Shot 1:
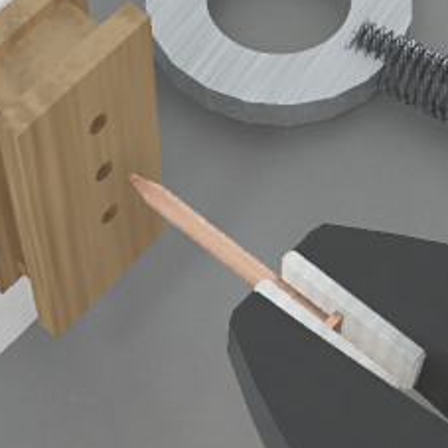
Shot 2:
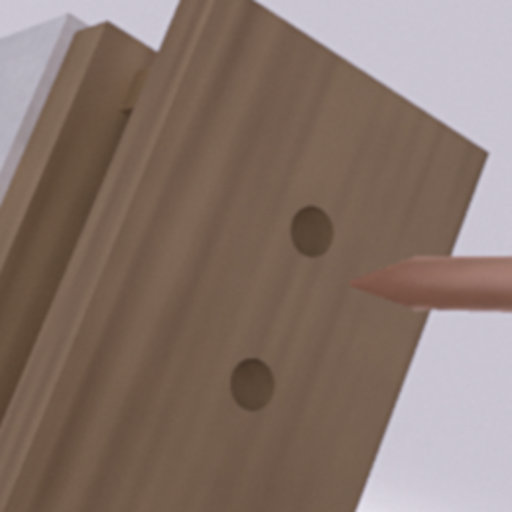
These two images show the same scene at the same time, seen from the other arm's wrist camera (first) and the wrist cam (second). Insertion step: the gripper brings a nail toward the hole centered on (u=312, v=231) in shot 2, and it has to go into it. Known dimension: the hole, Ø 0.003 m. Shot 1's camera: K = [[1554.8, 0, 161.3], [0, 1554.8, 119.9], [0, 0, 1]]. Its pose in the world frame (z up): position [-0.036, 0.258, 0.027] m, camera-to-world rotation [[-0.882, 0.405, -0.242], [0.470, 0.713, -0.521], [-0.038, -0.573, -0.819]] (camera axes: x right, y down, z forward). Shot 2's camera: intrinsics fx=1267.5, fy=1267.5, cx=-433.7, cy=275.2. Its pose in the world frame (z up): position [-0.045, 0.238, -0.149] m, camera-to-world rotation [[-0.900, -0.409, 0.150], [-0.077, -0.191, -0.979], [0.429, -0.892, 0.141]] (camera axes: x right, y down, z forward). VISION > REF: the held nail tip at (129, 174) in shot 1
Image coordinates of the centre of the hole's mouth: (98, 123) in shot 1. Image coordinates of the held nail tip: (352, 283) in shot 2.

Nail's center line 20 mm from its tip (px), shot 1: (262, 279)
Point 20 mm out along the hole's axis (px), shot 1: (233, 220)
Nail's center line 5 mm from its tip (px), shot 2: (434, 283)
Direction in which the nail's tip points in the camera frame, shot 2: [-0.21, 0.00, 0.98]
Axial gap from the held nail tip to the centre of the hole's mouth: 5.4 mm
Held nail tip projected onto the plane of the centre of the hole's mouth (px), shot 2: (273, 285)
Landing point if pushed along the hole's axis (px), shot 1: (94, 149)

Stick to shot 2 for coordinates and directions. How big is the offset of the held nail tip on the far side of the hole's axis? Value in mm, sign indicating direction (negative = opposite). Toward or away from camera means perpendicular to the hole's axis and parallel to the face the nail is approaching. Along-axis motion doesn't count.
-3.0

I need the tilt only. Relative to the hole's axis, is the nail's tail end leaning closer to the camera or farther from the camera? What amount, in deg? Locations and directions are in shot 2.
Closer, 2°

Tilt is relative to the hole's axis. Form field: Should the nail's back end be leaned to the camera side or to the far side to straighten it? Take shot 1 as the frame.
The back end should be leaned 2° to the camera side.
